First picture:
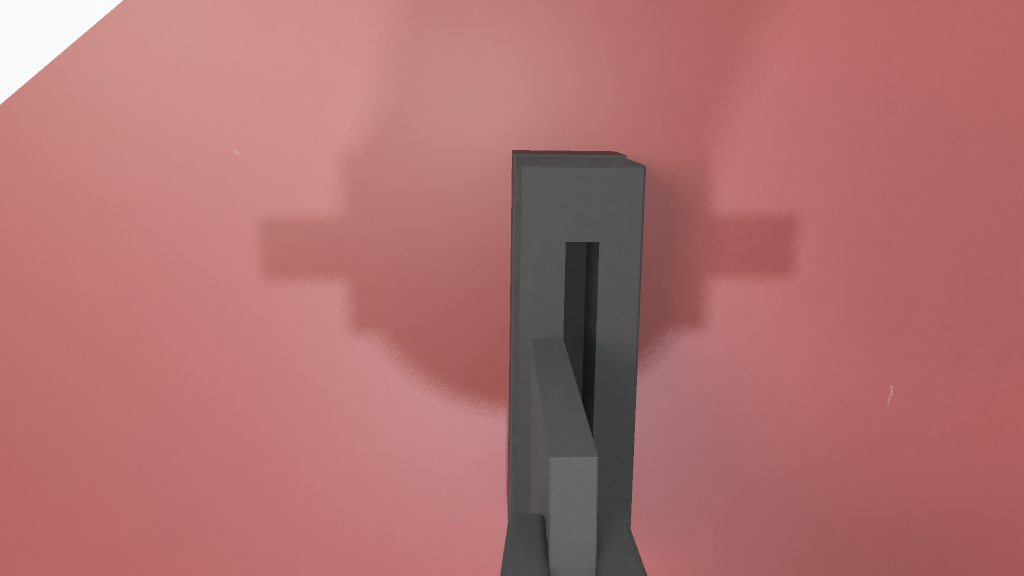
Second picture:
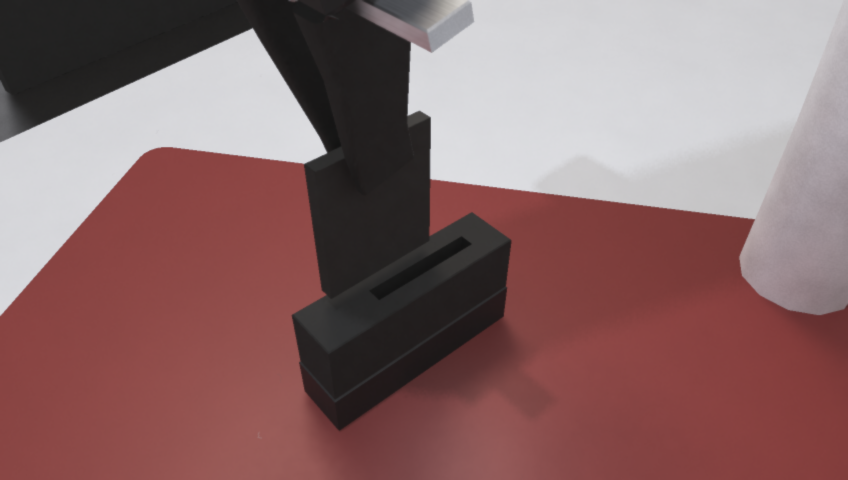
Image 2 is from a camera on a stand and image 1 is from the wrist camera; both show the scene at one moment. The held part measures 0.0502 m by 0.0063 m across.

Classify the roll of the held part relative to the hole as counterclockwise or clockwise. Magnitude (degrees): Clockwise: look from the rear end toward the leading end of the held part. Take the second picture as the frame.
0.9° counterclockwise
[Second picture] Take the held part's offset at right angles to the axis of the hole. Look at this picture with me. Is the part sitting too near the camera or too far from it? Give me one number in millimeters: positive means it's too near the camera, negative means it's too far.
+5.7 mm
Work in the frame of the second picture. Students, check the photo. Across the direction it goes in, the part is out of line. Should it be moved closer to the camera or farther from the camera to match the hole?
Farther
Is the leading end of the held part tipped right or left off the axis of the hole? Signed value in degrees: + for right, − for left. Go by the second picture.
0.0
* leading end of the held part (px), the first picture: [546, 459]
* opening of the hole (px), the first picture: [579, 363]
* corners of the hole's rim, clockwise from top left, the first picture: [565, 241], [599, 242], [591, 479], [559, 479]
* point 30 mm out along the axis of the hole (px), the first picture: [595, 413]
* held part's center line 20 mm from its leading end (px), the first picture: [552, 502]
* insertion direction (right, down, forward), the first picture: [-0.02, -0.20, 0.98]
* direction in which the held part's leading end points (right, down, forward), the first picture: [-0.02, -0.20, 0.98]
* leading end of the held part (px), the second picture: [377, 264]
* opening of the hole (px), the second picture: [422, 266]
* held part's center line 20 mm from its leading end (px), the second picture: [375, 227]
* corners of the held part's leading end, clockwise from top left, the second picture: [321, 290], [419, 233], [429, 241], [331, 299]
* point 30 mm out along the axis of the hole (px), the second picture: [422, 211]
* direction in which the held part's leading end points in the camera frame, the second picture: [0.00, 0.74, 0.67]
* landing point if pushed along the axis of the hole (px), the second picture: [378, 277]
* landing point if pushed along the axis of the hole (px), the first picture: [544, 445]
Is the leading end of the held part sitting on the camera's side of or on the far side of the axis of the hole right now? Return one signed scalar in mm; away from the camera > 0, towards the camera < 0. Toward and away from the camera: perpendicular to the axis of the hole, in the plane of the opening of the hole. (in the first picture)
15.9
